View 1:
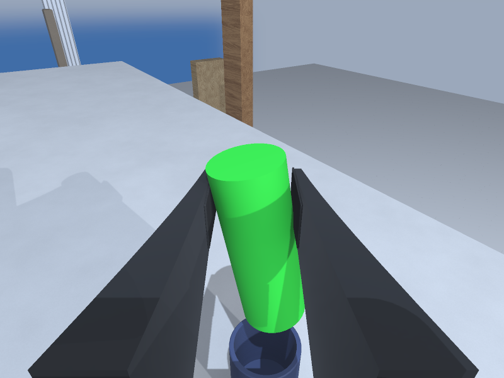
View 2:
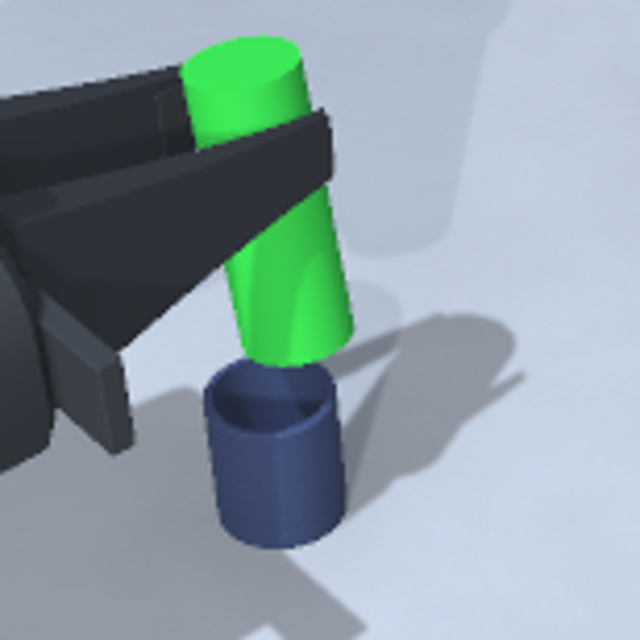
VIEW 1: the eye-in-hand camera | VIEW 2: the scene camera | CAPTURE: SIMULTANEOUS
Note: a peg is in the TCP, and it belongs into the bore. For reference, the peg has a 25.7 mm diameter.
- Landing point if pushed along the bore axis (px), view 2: (303, 387)
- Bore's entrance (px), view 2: (269, 393)
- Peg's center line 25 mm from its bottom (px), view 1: (265, 261)
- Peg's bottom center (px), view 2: (298, 335)
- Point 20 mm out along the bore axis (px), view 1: (266, 312)
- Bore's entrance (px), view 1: (265, 343)
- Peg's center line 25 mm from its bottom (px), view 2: (278, 239)
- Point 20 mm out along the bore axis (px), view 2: (261, 324)
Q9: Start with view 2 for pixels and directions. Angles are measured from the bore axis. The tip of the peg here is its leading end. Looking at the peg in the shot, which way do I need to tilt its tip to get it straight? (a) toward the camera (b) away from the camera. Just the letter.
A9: b
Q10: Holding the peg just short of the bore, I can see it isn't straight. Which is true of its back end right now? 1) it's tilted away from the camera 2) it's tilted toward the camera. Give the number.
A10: 1
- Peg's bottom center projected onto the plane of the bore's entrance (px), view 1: (272, 328)
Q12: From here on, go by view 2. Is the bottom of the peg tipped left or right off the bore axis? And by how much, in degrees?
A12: Right, 5 degrees
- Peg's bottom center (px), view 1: (274, 305)
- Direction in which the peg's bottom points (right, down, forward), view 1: [0.16, 0.85, 0.49]
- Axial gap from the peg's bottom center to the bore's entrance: 15 mm
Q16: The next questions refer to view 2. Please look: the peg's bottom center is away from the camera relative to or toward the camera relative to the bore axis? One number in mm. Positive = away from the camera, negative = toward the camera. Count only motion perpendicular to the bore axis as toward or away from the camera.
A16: 1
